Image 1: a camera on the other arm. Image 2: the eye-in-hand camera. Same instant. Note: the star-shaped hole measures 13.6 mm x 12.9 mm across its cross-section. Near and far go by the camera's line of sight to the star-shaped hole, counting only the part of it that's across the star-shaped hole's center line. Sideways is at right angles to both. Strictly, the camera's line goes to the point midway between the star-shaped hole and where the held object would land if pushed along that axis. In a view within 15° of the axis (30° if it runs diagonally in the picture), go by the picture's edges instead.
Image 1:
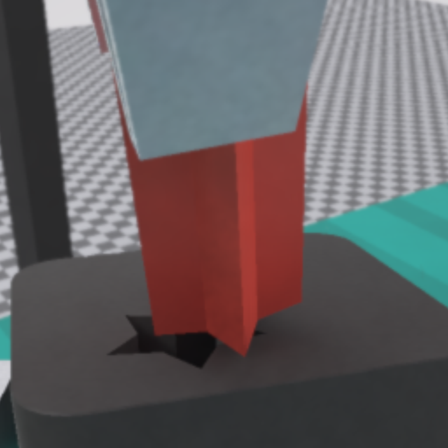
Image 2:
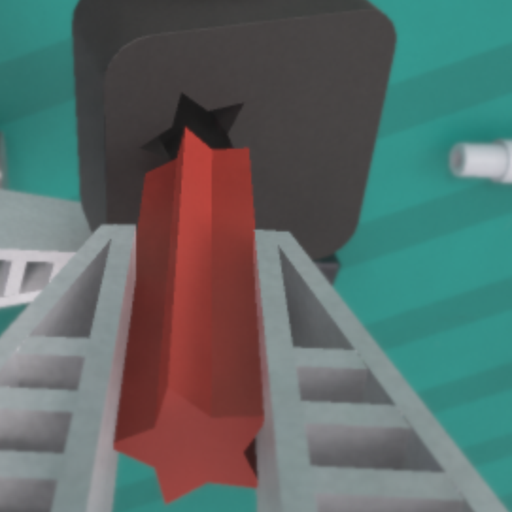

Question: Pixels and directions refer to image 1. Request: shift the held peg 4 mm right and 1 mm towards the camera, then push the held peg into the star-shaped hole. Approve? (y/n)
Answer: No. That move goes the wrong way. Tilt the held peg's tail end 21° away from the camera, pivoting on its tip. Move the held peg 4 mm left and 1 mm towards the camera. Then push it straight in.
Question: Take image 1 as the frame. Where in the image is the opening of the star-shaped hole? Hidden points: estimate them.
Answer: [182, 333]
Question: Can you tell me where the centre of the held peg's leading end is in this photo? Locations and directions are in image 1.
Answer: [223, 302]
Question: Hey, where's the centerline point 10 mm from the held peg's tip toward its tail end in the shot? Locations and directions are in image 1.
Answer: [216, 206]
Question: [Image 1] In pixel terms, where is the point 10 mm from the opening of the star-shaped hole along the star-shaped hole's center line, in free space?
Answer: [175, 219]
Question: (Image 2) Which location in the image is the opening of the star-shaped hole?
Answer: [196, 139]
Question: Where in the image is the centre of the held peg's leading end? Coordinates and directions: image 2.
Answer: [201, 175]
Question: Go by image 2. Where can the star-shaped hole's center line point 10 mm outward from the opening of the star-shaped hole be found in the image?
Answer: [227, 187]
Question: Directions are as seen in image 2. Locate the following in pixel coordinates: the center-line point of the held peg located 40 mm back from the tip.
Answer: [194, 430]
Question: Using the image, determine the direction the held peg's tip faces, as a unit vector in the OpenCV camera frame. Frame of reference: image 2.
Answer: [0.05, -0.50, 0.86]
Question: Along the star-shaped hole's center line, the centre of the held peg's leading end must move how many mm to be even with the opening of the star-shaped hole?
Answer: 2 mm
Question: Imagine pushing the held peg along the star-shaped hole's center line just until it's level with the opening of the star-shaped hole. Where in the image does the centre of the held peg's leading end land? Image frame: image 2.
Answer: [194, 164]
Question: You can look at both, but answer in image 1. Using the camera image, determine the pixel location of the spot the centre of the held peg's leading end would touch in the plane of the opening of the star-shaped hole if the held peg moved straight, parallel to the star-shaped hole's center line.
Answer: [224, 328]
